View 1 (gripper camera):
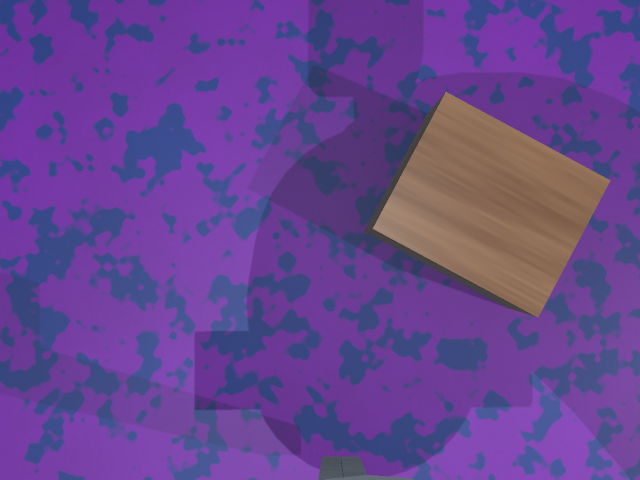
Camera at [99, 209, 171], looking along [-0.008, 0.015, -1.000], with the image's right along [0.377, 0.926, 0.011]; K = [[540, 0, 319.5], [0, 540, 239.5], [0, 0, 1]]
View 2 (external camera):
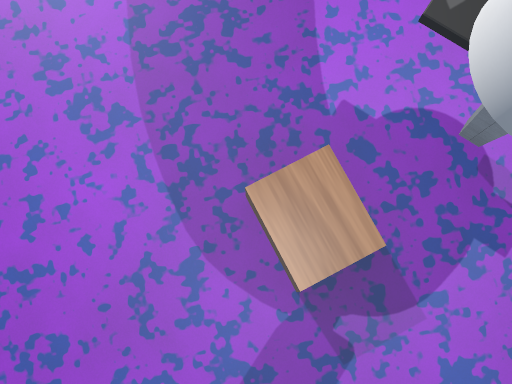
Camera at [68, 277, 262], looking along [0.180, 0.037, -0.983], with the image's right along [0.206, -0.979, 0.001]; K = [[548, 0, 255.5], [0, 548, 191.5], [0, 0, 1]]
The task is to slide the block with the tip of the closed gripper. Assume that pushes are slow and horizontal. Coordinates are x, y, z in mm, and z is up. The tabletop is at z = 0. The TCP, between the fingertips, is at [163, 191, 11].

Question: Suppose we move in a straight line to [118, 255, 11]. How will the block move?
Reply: It slides, and turns counterclockwise by about 20° (seen from above).

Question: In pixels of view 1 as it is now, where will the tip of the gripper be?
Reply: [482, 245]

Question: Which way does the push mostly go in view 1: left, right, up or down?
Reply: up
